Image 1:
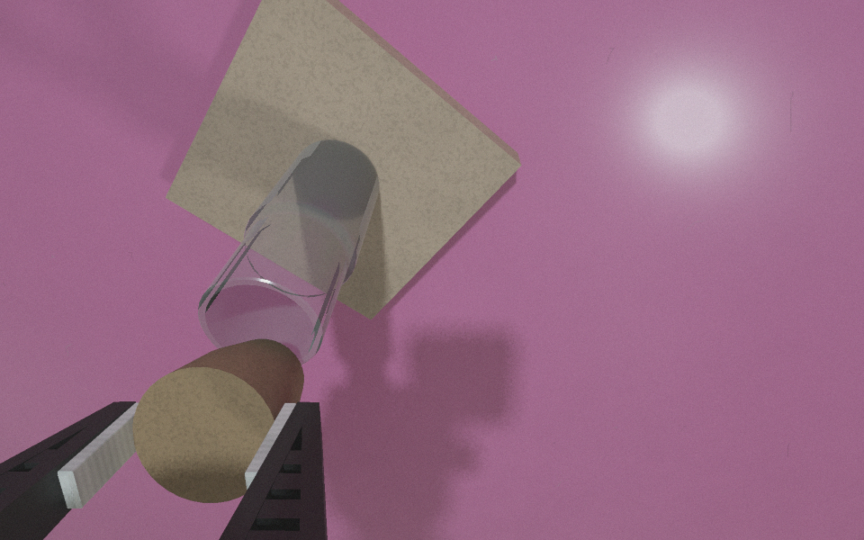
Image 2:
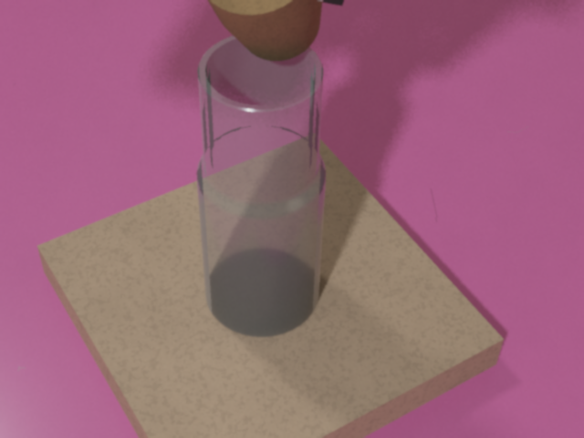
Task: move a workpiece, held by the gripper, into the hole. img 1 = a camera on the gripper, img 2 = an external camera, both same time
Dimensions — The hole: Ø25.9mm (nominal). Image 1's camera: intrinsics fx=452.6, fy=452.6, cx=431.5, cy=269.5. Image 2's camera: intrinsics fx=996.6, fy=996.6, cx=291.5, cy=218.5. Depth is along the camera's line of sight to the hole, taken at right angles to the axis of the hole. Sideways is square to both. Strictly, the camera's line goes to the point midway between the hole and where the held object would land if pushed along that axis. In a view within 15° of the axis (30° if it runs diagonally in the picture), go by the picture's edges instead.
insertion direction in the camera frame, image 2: [-0.02, 0.68, 0.74]
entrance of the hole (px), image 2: (260,68)
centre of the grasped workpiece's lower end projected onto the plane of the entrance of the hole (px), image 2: (279,39)
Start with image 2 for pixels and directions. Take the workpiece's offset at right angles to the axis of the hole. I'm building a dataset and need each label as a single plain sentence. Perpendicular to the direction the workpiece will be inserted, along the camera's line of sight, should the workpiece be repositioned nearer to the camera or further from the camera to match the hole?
It should be repositioned nearer to the camera.
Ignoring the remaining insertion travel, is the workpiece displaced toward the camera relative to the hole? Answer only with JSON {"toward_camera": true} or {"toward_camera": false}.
{"toward_camera": false}
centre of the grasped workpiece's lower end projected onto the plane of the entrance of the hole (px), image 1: (270,363)
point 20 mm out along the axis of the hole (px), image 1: (225,395)
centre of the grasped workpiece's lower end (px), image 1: (264,377)
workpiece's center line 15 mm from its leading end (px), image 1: (237,404)
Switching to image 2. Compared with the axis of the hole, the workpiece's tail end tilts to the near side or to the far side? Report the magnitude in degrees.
25° to the near side
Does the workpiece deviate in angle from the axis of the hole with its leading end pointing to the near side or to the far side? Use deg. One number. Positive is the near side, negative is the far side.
-25
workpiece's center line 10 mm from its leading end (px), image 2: (271,2)
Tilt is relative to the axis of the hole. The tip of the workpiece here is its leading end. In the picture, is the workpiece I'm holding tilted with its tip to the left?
No
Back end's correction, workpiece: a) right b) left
a
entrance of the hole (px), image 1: (260,328)
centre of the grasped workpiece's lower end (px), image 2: (279,23)
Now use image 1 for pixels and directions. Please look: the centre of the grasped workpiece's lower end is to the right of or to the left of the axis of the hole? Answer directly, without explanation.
right
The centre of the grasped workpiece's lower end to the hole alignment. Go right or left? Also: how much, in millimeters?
5.8 mm left
